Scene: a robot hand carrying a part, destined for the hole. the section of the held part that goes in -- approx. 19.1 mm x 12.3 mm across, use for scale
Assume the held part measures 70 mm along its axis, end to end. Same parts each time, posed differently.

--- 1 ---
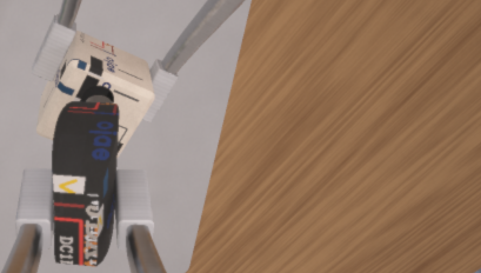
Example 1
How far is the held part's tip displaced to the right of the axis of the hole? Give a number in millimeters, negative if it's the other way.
2
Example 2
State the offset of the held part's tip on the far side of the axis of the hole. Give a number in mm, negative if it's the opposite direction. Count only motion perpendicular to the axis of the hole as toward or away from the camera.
1
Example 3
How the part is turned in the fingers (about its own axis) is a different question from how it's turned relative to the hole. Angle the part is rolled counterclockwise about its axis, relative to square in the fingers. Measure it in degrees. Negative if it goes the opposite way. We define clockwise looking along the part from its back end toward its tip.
0
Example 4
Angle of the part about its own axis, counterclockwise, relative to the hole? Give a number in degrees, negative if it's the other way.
25
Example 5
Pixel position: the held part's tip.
(99, 115)
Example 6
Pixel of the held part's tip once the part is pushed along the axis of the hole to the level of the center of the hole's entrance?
(98, 108)

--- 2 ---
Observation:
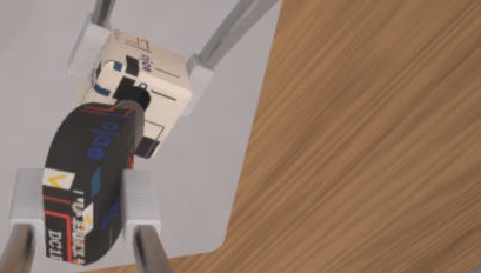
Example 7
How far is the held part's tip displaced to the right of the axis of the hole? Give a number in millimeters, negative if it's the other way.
-1
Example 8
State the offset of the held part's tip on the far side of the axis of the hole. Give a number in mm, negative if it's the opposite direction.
2
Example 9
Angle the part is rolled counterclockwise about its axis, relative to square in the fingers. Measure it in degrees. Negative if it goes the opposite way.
1
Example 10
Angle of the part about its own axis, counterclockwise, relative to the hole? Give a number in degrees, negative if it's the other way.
24
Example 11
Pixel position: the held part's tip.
(129, 121)
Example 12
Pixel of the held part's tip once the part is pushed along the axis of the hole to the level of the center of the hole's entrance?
(129, 110)

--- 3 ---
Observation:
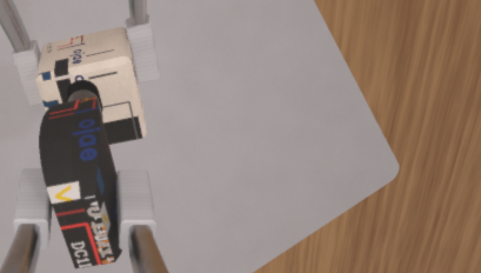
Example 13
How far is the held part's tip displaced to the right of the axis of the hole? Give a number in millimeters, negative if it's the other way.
0
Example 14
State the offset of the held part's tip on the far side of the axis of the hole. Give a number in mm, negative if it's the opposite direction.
2
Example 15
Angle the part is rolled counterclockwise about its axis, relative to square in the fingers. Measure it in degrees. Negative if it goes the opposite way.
14
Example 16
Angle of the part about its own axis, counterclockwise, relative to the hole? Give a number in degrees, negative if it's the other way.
0
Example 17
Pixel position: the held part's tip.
(85, 109)
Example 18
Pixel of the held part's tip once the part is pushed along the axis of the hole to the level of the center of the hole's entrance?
(85, 106)

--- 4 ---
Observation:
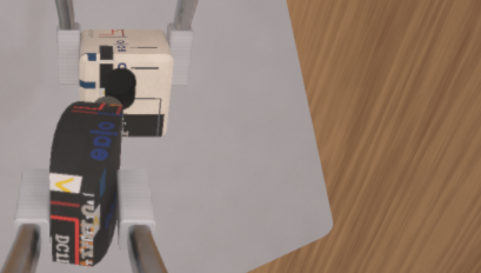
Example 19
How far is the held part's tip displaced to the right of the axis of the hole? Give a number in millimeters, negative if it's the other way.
-6
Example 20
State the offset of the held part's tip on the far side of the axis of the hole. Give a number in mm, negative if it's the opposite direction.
4
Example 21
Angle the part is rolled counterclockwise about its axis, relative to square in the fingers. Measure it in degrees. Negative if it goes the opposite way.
0
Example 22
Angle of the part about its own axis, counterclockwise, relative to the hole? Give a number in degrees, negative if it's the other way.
0
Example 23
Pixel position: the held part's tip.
(107, 116)
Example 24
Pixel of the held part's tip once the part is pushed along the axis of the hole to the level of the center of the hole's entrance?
(106, 100)

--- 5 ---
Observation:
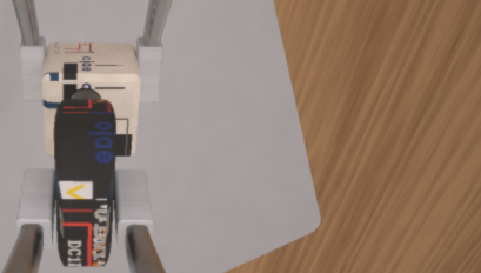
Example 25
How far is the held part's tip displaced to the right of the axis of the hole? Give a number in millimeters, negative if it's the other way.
0
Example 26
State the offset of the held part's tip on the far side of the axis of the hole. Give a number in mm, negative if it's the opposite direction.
0
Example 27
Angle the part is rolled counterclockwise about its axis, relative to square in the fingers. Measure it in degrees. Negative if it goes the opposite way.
0
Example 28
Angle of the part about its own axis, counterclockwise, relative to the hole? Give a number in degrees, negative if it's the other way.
0
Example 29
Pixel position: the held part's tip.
(85, 109)
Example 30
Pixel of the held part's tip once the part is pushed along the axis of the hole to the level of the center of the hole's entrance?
(85, 109)

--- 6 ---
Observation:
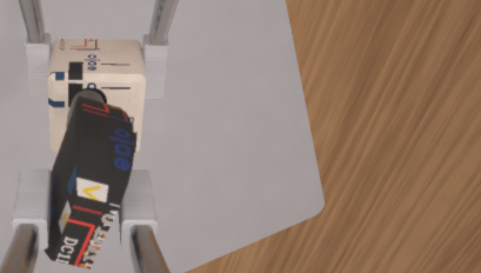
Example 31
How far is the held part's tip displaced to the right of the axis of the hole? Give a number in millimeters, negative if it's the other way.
-2
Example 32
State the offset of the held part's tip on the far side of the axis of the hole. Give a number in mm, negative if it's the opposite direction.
0
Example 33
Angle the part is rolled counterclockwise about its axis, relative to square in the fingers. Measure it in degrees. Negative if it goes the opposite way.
-17
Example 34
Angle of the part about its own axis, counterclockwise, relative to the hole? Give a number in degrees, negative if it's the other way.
-17
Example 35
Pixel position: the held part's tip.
(85, 109)
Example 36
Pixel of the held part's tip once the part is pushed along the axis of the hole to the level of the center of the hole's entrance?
(85, 108)

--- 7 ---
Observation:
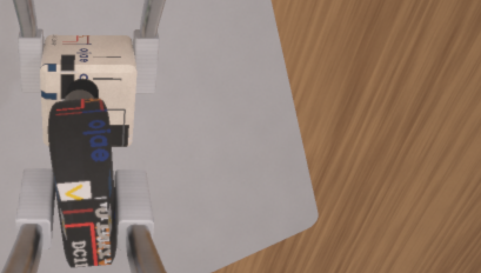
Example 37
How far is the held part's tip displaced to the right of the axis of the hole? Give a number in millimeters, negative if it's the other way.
-1
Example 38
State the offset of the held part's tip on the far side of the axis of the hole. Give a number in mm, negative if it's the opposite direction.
1
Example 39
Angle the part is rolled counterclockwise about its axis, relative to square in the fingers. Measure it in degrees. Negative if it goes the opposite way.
5
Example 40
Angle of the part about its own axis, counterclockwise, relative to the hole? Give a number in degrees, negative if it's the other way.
5
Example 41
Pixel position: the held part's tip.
(80, 110)
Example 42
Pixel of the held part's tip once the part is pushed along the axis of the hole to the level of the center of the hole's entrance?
(80, 103)

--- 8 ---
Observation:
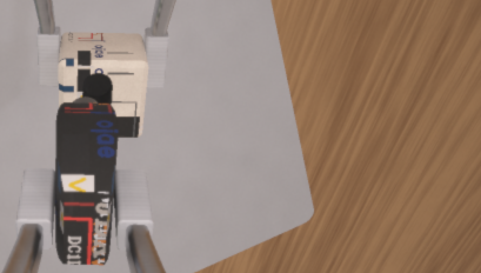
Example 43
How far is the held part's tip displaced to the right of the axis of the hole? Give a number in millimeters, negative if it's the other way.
-6
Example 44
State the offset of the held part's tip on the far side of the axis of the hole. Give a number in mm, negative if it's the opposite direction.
-1
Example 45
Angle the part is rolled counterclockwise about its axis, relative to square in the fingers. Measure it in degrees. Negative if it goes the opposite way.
-1
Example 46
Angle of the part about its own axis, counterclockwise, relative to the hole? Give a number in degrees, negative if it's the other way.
-1
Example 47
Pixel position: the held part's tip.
(84, 117)
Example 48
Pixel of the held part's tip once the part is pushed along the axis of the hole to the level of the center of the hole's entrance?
(84, 92)
